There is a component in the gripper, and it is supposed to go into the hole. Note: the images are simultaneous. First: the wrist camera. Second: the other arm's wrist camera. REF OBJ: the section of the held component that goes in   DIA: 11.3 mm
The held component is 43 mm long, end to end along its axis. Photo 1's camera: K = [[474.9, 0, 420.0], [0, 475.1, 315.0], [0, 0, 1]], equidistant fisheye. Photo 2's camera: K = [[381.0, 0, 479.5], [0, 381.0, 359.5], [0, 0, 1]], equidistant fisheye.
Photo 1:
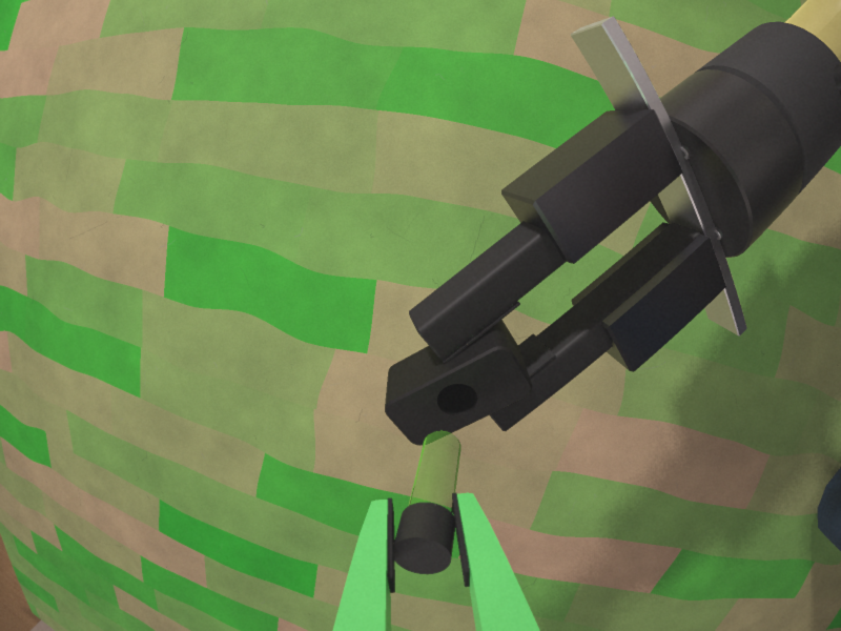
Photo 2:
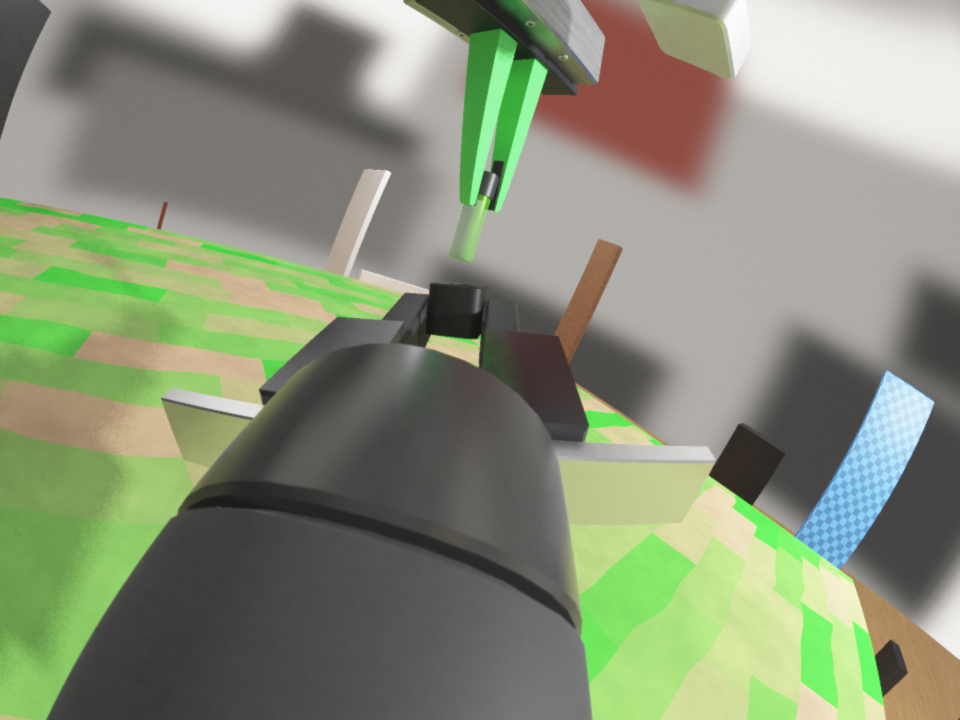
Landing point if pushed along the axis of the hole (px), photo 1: (441, 420)
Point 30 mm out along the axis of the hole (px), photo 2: (470, 218)
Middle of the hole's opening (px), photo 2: (463, 284)
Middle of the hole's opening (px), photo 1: (457, 400)
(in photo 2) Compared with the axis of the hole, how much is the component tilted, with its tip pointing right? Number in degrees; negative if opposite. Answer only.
-10
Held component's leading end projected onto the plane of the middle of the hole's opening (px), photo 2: (457, 283)
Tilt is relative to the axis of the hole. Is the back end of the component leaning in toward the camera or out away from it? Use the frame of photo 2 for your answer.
away
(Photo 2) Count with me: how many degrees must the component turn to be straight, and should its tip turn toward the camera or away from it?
2 degrees, away from the camera.
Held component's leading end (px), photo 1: (442, 444)
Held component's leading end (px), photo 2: (459, 259)
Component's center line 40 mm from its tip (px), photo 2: (483, 181)
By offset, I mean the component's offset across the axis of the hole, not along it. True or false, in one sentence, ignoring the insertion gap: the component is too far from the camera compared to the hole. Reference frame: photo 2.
True, it is too far from the camera.
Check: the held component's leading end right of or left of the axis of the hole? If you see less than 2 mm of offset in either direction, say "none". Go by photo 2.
Left
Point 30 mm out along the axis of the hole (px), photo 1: (464, 471)
